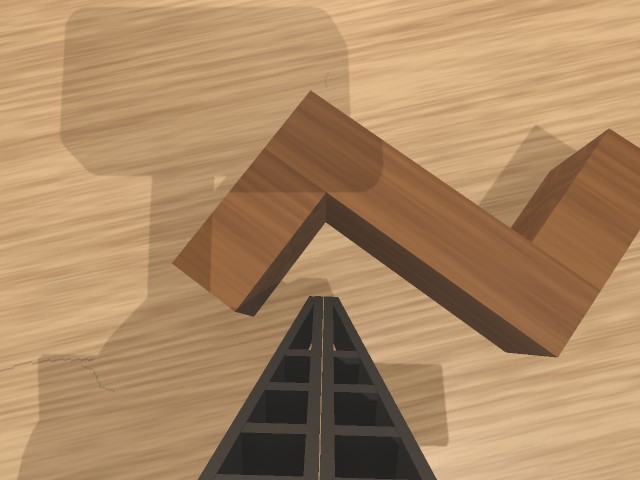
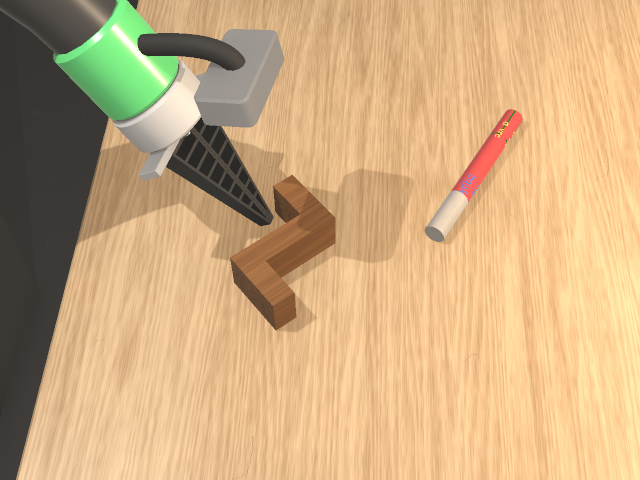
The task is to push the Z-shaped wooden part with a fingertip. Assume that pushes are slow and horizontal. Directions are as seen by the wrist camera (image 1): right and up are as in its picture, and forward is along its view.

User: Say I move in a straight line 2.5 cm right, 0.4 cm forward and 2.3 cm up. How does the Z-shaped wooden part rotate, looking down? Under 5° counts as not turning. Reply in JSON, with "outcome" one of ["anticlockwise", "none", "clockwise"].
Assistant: {"outcome": "none"}
